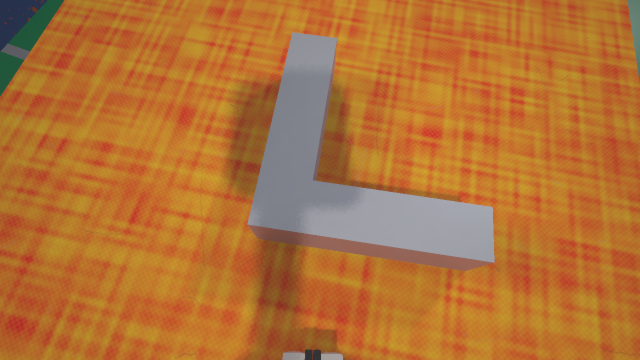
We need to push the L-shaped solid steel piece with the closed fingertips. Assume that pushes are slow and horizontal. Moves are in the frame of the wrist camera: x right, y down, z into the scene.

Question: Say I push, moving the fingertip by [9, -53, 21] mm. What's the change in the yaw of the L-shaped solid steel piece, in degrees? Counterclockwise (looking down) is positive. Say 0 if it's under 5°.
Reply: 0

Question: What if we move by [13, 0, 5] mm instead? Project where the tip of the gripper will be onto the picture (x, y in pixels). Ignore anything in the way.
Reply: [353, 350]

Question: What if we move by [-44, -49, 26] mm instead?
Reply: [200, 198]

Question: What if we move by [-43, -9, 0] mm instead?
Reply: [177, 329]
